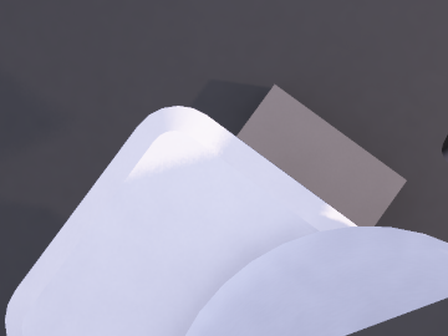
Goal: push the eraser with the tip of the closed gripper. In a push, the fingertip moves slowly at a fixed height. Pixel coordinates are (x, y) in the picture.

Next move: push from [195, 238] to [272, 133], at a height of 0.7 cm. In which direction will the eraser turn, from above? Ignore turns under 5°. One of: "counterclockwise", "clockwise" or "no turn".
clockwise
